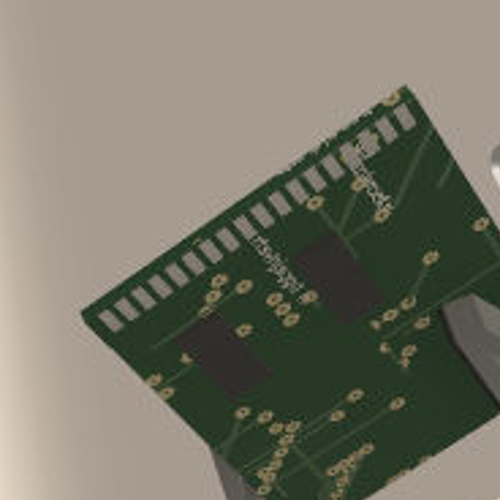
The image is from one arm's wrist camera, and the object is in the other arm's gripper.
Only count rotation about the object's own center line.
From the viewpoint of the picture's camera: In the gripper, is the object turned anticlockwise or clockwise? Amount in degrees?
14° anticlockwise
